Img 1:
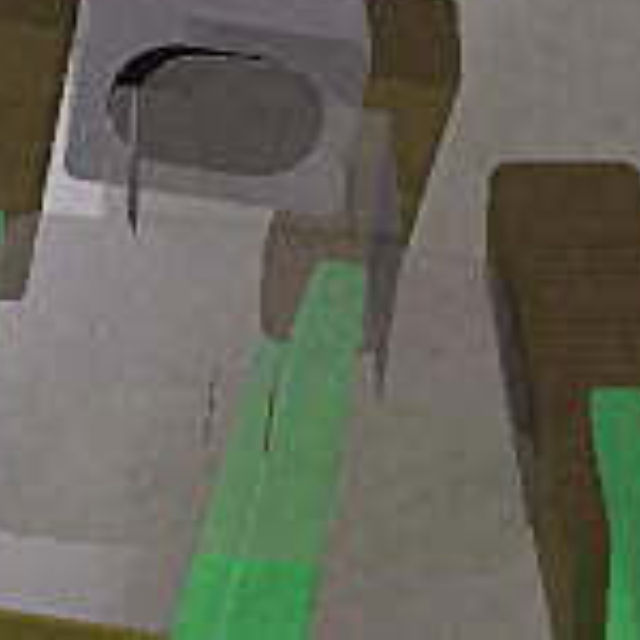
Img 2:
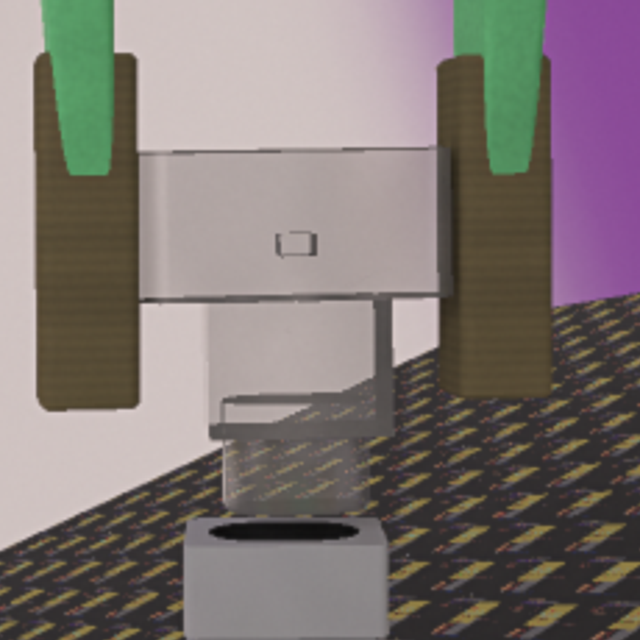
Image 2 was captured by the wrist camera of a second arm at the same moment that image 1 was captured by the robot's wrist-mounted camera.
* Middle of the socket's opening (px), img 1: x=216, y=111
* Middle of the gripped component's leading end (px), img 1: x=239, y=115
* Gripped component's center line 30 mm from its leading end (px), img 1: x=247, y=422
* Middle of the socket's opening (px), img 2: x=284, y=531
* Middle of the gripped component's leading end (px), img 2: x=297, y=507
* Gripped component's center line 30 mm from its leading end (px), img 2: x=291, y=195
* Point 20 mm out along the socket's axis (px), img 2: x=281, y=322
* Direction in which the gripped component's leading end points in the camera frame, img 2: [0.02, 1.00, 0.01]
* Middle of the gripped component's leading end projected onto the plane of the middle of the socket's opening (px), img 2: x=297, y=528
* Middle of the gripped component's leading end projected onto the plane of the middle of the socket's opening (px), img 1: x=238, y=98
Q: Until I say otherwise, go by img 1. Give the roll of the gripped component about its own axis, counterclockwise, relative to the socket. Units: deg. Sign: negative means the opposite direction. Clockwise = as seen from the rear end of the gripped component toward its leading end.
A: 4
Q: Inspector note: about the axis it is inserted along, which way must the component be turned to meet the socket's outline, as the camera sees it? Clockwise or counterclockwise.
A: clockwise
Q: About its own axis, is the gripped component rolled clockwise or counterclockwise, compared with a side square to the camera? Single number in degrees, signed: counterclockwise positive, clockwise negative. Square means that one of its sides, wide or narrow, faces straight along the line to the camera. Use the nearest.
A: -7
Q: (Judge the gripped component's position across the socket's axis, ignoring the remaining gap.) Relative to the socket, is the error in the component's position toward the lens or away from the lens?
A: Toward the lens
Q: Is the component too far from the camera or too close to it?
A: Too close to the camera, by 1.0 mm.
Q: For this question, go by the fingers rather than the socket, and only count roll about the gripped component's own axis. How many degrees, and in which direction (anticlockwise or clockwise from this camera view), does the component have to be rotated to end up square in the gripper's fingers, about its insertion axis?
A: 5°, anticlockwise
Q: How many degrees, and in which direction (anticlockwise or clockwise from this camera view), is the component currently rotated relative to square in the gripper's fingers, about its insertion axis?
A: 5°, clockwise
